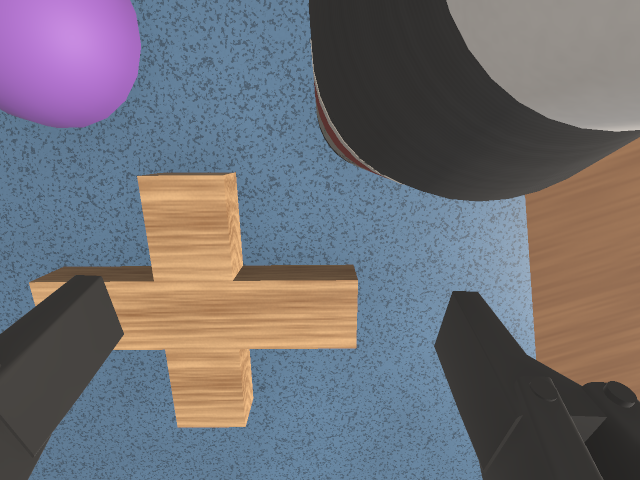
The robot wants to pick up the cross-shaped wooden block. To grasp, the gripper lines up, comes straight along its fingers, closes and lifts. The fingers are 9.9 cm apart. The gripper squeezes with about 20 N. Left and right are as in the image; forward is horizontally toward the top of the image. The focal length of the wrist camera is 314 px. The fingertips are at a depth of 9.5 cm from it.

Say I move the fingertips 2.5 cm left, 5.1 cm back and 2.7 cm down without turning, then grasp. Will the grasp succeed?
Yes.

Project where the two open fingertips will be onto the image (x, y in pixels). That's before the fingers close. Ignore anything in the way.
(116, 385) and (349, 394)
